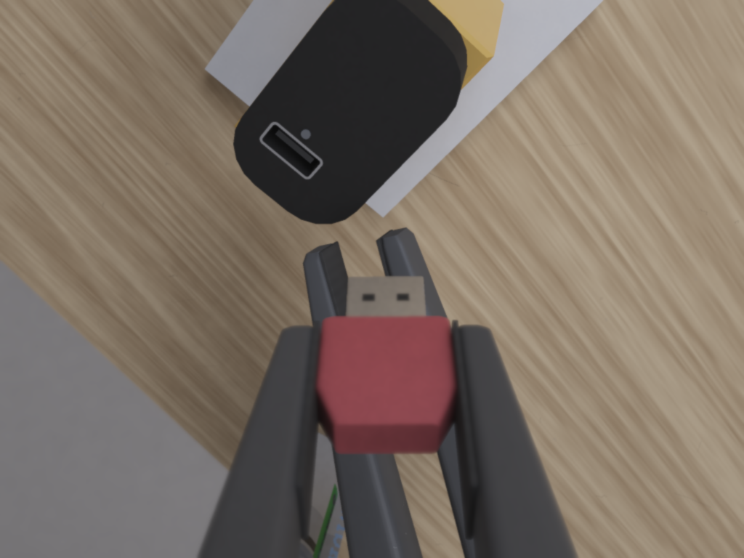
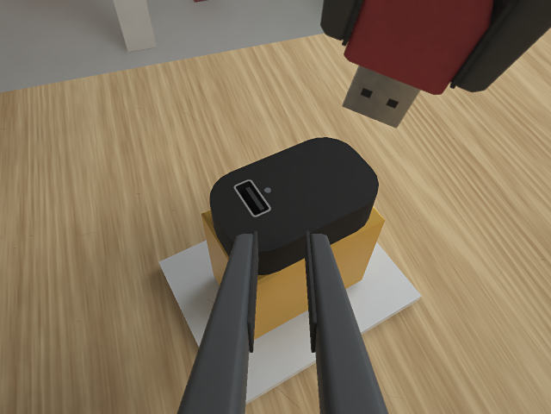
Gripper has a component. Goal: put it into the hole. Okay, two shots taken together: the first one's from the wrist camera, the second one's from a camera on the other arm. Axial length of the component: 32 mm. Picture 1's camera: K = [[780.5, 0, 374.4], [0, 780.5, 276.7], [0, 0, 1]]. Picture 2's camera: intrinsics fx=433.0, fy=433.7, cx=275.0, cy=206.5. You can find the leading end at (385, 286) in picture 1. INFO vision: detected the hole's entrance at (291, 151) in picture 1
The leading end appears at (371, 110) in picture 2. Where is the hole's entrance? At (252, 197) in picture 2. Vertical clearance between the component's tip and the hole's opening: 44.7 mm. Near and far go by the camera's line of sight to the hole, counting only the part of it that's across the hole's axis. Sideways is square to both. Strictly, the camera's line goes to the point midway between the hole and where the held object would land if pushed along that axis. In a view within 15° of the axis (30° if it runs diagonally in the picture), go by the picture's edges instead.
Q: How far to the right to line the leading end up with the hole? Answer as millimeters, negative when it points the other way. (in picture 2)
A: -26.9
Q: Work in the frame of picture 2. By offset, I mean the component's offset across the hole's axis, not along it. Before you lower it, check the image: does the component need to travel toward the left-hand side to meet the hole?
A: Yes
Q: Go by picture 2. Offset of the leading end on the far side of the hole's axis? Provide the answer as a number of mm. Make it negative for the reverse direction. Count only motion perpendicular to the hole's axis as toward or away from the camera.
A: -8.9
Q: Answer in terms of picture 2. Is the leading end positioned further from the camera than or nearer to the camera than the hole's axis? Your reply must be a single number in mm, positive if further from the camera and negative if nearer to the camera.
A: -8.9
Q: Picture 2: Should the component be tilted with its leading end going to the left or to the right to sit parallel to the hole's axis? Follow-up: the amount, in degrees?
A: right, 9 deg
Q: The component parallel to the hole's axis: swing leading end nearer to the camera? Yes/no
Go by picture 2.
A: yes
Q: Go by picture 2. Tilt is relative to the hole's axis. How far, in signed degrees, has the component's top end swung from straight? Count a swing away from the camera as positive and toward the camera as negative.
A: -6°
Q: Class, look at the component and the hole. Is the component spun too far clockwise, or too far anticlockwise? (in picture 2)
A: anticlockwise
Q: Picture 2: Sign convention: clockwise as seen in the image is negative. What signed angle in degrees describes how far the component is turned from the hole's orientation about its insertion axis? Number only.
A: 40
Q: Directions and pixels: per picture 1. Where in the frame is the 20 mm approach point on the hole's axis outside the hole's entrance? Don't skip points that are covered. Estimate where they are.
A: (262, 193)
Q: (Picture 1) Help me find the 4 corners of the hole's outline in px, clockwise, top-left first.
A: (274, 123), (321, 162), (307, 177), (261, 139)
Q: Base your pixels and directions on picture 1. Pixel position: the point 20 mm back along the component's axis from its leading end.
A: (386, 372)
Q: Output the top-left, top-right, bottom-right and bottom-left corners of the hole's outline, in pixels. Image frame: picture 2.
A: (234, 186), (249, 180), (269, 209), (254, 216)
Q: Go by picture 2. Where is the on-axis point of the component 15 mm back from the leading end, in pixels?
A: (401, 52)
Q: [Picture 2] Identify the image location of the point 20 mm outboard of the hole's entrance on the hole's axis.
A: (250, 151)
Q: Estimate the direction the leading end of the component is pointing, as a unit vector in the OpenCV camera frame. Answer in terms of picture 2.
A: [-0.17, 0.49, 0.86]
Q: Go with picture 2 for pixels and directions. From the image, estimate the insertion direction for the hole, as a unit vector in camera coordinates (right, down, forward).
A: [-0.02, 0.59, 0.81]
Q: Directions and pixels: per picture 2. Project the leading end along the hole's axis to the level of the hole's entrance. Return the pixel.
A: (340, 231)
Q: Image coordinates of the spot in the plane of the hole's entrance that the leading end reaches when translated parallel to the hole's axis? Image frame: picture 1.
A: (422, 169)
